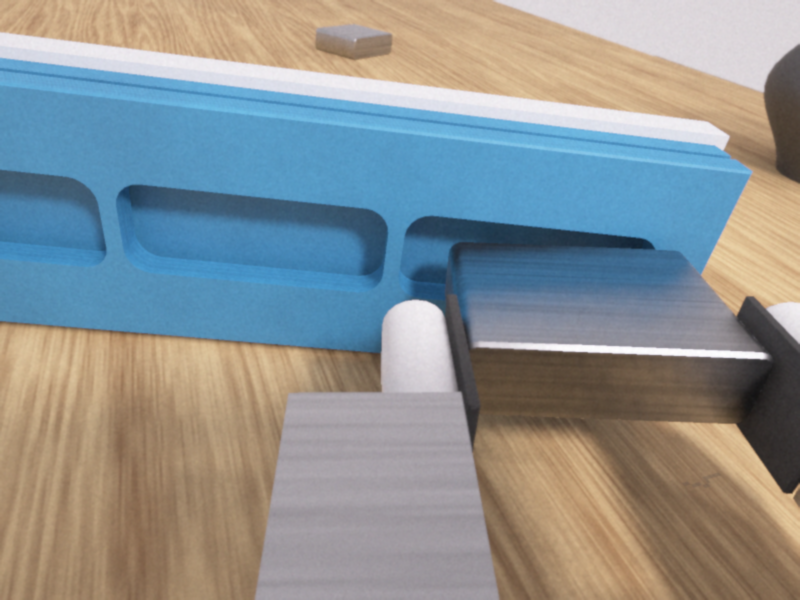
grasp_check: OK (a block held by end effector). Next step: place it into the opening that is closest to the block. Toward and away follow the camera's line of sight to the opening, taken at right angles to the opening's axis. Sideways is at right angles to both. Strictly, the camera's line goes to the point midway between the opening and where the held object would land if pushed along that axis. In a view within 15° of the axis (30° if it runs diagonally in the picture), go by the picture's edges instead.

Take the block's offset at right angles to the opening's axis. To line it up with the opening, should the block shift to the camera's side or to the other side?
the camera's side
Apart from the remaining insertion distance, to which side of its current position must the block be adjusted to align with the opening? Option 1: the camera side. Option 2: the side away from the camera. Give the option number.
1
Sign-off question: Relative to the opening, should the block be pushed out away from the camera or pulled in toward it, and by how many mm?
In toward the camera, 3 mm
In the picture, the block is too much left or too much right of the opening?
Too much right
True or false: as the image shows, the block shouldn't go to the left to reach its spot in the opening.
False
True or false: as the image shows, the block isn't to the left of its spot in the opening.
True
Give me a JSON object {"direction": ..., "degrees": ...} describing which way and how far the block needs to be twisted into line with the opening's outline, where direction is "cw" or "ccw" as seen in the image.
{"direction": "cw", "degrees": 5}
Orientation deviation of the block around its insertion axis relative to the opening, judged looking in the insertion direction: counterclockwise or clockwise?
counterclockwise
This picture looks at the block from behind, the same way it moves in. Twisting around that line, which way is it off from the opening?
Counterclockwise.
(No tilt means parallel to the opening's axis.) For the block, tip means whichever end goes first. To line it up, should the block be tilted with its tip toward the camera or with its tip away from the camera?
Tilt it 3° with its tip toward the camera.
